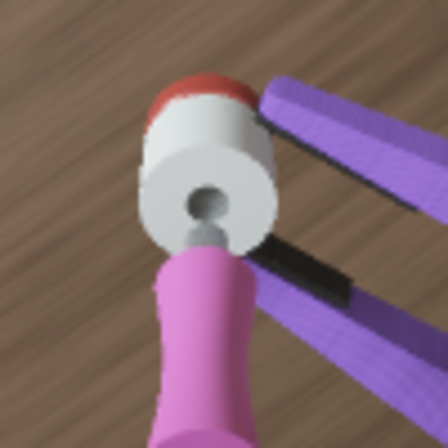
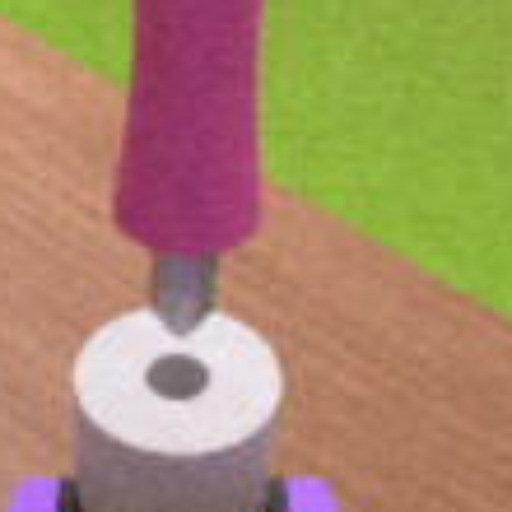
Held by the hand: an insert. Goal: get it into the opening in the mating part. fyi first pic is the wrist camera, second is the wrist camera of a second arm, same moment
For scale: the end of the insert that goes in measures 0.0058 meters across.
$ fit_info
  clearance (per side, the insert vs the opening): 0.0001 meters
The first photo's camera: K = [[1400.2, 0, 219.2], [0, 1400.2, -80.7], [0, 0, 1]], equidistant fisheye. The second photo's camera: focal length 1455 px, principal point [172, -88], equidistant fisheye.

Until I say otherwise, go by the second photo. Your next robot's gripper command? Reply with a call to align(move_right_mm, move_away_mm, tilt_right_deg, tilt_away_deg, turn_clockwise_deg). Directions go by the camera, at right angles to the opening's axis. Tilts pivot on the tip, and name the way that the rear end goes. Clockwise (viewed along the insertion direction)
align(0.0, 0.0, 0, 0, 0)
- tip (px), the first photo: [207, 229]
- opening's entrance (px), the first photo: [207, 205]
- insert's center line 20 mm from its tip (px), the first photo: [206, 315]
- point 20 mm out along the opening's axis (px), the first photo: [206, 286]
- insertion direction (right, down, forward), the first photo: [0.00, -0.33, 0.94]
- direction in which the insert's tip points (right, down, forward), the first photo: [0.00, -0.33, 0.94]
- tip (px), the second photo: [180, 328]
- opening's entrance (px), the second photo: [177, 376]
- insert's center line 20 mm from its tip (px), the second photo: [190, 152]
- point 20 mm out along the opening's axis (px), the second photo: [186, 212]
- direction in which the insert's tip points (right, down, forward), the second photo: [-0.04, 0.88, 0.47]
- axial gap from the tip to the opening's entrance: 6.4 mm
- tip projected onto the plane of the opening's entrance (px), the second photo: [178, 376]
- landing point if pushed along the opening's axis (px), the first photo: [207, 204]
